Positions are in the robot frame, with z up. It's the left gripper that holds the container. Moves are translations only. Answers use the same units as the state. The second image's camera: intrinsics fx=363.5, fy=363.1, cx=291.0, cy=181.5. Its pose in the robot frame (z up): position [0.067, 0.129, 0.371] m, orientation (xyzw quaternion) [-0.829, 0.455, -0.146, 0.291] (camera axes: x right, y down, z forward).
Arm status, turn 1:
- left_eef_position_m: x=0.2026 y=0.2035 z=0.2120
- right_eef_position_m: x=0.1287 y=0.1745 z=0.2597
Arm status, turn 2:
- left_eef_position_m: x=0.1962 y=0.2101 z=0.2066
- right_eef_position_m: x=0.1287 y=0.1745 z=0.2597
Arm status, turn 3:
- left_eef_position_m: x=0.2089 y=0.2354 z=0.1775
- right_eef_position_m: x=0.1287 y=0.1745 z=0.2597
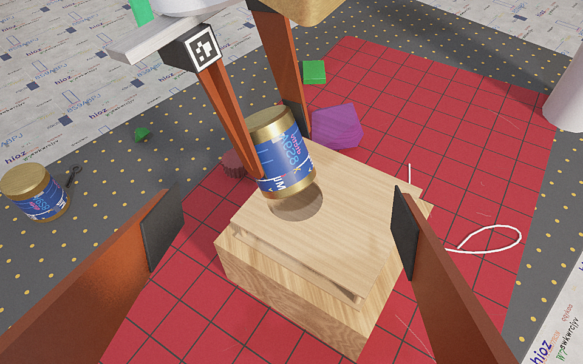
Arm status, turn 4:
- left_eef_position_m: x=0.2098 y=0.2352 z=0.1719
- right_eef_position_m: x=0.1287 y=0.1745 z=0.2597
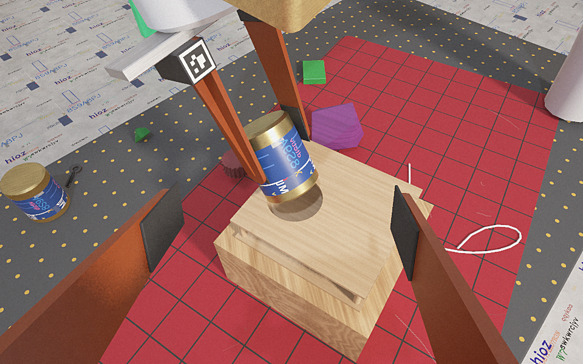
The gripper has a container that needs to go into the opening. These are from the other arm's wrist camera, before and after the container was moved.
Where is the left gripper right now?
x=0.2098 y=0.2352 z=0.1719
